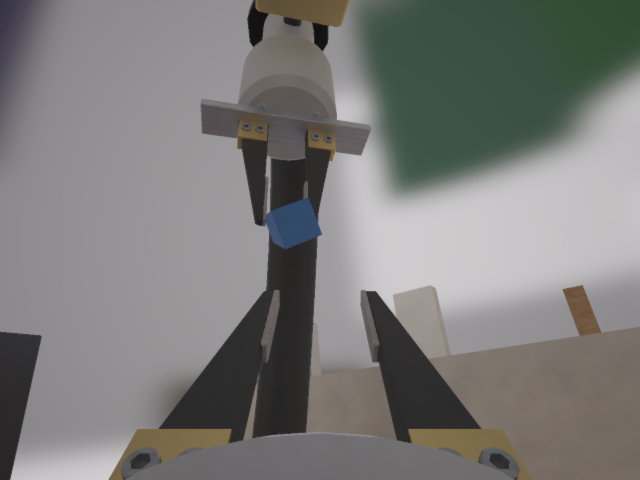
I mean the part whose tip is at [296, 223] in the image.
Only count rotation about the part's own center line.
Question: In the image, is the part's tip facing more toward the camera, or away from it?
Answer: toward
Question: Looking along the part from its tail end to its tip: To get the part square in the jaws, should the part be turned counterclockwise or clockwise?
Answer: counterclockwise
